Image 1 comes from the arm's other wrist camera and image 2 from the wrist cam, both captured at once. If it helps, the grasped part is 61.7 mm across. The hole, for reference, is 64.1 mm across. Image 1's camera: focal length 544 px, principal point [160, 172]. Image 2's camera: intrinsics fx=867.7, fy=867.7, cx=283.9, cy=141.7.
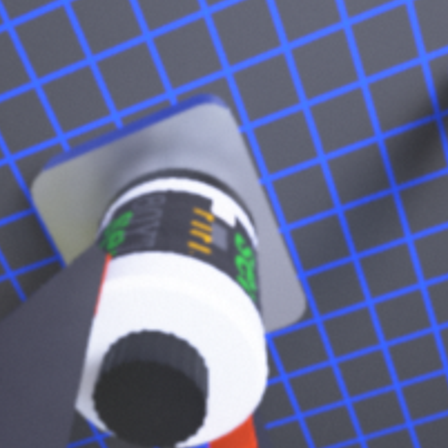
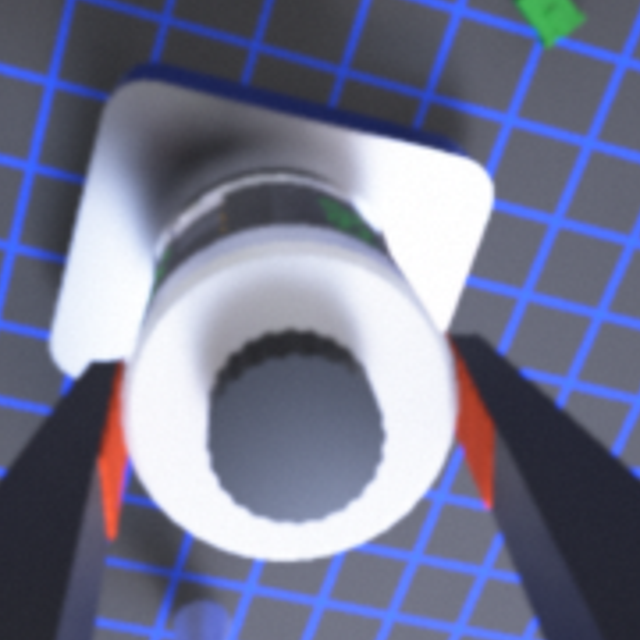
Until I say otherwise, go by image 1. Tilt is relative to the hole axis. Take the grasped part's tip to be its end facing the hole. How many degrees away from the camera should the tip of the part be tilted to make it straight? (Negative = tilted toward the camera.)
5.3°

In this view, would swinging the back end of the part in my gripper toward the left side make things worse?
Yes

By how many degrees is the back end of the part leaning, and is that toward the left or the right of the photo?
6.4°, toward the left.

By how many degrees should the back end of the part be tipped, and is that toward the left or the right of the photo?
6.4°, toward the right.
